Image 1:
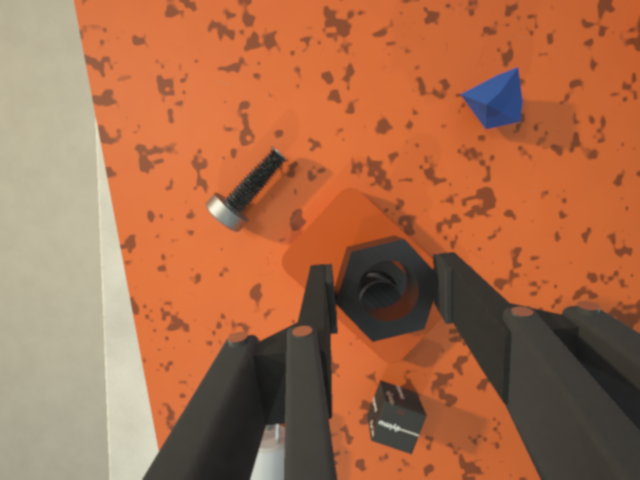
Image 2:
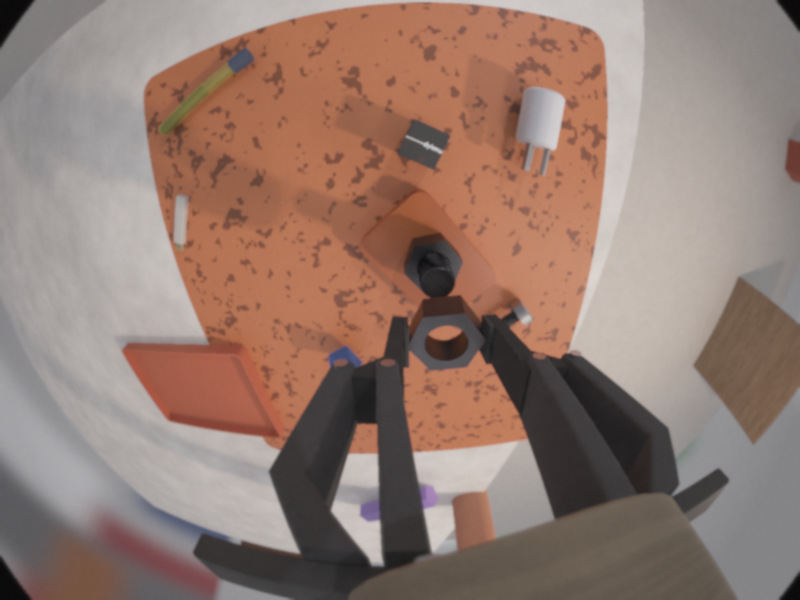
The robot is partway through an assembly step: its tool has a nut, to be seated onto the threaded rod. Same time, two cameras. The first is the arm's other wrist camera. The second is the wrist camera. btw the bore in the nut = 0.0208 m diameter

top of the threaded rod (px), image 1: x=381, y=302
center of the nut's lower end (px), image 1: x=379, y=281
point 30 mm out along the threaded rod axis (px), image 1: x=391, y=323
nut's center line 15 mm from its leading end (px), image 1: x=387, y=289
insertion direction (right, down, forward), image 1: [0.01, -0.09, 1.00]
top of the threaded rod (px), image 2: x=438, y=284
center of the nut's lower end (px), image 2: x=444, y=323
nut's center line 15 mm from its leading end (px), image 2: x=446, y=341
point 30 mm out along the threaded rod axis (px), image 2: x=445, y=314
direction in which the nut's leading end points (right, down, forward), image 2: [0.05, -0.50, 0.86]
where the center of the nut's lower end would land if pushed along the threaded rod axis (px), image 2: x=440, y=304
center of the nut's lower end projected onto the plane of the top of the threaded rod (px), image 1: x=374, y=273
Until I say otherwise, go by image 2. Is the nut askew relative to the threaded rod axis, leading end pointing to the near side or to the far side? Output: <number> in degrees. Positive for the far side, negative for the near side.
1
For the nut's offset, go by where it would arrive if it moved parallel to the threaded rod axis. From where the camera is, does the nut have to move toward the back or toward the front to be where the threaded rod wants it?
front
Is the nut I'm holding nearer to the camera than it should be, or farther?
It's farther than it should be.
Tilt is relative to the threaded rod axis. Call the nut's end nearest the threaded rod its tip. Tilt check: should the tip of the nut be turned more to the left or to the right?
left
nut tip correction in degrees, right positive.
-4
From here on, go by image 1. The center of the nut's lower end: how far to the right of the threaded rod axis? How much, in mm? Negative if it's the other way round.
-3.0
